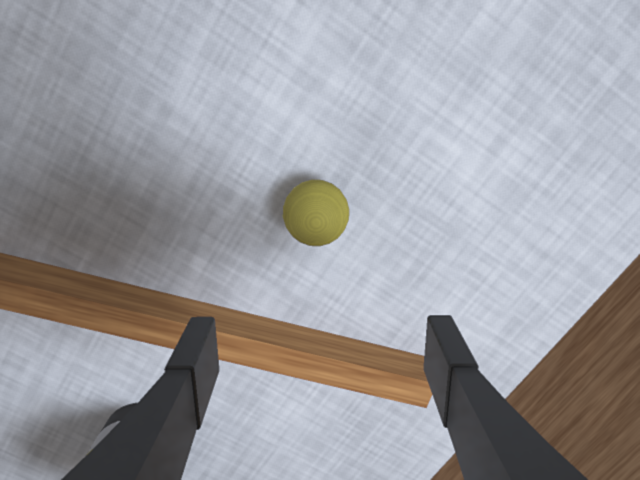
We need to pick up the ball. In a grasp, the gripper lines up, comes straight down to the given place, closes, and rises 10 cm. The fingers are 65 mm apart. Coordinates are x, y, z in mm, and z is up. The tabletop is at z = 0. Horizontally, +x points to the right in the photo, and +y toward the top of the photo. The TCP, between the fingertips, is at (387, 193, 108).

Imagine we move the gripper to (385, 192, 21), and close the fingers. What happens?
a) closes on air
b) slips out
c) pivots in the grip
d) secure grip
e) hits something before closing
b
